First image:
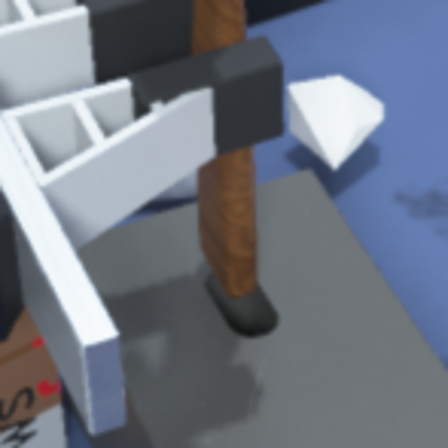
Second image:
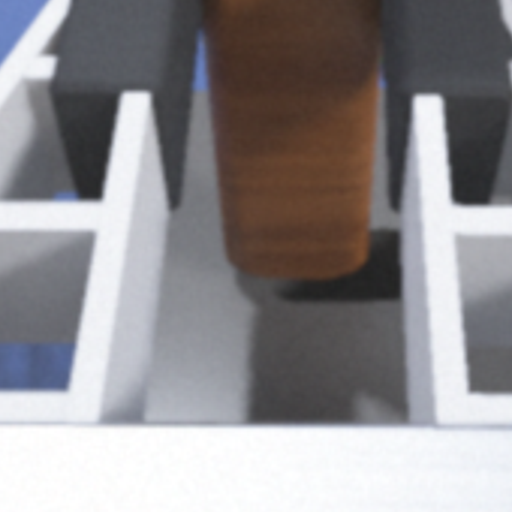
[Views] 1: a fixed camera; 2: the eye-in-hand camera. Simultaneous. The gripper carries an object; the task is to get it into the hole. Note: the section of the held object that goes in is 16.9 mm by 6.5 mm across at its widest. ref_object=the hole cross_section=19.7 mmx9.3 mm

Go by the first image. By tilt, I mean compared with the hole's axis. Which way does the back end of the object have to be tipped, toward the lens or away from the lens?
Away from the lens
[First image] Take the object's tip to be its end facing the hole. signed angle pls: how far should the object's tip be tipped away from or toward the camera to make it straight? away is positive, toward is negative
-2°
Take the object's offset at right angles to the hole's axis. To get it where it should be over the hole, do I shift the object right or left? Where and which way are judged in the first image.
right
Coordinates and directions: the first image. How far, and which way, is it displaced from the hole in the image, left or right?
2.1 mm left
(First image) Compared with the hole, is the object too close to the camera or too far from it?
Too far
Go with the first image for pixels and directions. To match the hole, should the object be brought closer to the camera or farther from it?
Closer
